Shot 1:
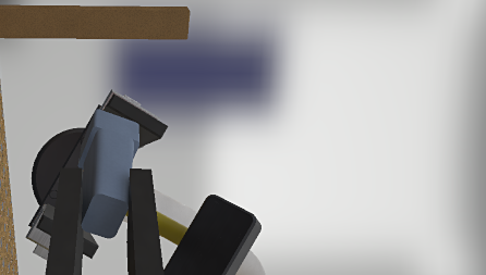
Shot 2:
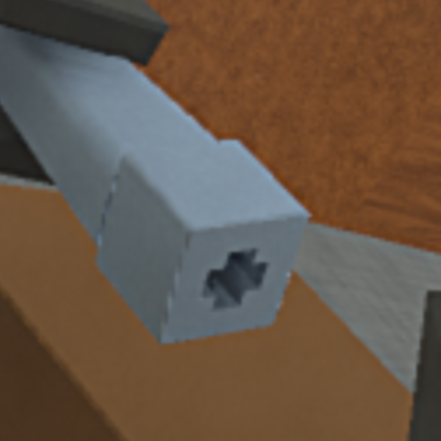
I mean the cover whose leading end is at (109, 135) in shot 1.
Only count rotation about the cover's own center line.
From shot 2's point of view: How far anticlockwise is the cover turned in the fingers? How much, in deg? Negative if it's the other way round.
20
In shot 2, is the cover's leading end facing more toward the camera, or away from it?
Toward
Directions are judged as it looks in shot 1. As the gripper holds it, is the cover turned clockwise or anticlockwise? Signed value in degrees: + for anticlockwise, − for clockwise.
-20
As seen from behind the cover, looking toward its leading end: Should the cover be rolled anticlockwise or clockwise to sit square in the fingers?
Anticlockwise
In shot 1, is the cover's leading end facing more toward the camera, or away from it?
Away
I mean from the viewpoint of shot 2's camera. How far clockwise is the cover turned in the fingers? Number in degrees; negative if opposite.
-20
